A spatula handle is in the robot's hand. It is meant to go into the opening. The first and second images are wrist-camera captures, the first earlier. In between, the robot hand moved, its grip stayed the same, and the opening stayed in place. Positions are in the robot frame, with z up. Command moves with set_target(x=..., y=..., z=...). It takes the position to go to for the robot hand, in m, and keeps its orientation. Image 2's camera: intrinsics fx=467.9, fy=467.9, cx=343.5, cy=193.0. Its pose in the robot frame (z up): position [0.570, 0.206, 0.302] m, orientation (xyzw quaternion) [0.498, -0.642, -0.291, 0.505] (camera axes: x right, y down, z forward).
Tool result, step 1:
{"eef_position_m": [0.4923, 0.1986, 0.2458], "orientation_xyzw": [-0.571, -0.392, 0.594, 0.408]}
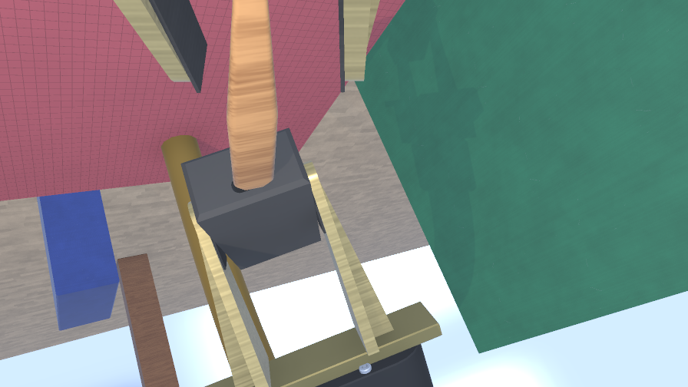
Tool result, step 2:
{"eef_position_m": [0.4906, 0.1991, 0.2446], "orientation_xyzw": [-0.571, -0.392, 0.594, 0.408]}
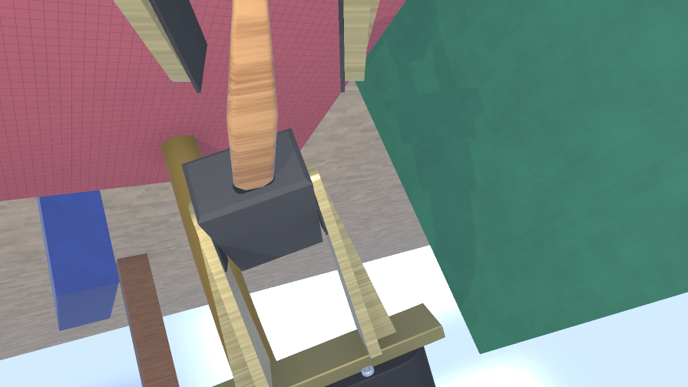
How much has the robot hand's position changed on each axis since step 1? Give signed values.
[-0.0017, 0.0005, -0.0012]
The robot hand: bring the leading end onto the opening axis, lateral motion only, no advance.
set_target(x=0.4905, y=0.1990, z=0.2413)
